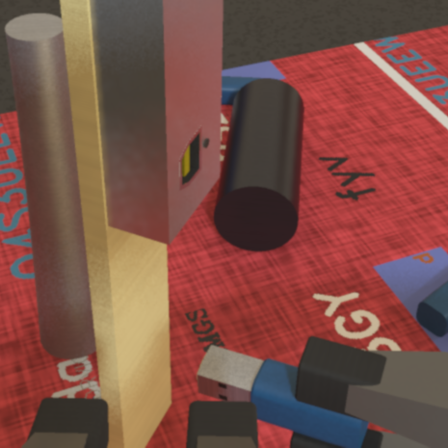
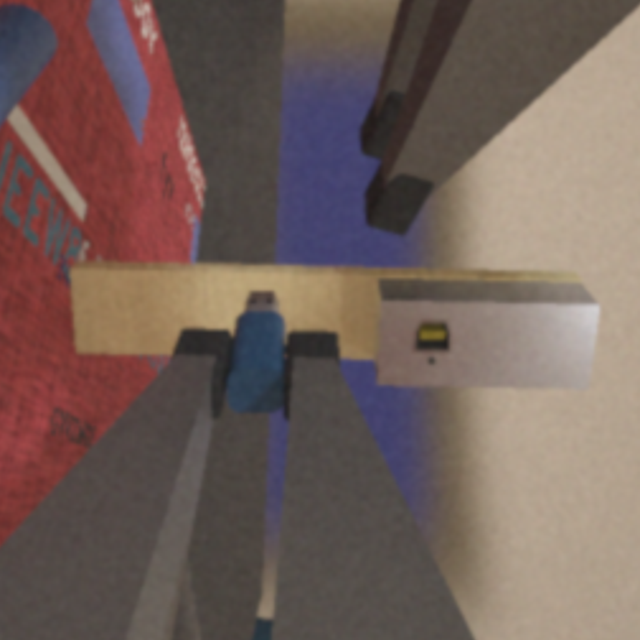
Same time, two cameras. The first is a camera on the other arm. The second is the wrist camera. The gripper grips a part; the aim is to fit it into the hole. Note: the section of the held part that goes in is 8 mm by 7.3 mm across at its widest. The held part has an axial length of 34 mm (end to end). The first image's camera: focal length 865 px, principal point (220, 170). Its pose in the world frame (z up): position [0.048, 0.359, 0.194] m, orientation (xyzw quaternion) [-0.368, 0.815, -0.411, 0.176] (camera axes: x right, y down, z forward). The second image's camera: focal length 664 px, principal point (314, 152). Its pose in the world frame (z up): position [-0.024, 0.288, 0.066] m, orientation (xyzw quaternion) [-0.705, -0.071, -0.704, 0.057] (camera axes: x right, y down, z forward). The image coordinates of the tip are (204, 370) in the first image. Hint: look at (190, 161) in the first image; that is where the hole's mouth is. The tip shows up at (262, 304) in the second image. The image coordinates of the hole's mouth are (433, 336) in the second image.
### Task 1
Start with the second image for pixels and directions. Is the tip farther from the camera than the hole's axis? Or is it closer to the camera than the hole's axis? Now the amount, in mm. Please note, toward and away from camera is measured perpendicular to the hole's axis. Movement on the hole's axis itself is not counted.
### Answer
17.0 mm closer

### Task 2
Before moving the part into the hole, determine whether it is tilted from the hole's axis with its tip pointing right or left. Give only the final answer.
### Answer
Left

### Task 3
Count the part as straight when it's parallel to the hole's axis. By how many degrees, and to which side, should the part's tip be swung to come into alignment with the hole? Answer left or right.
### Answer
3 degrees, right
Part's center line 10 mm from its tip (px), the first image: (249, 384)
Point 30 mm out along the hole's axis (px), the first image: (342, 203)
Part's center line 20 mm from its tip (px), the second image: (258, 350)
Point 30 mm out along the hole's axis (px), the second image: (456, 409)
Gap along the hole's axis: 8.7 mm
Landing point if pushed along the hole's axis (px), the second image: (265, 288)
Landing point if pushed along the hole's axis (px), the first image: (166, 356)

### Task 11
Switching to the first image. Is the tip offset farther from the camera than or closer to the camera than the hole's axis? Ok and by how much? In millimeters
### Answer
22.2 mm farther
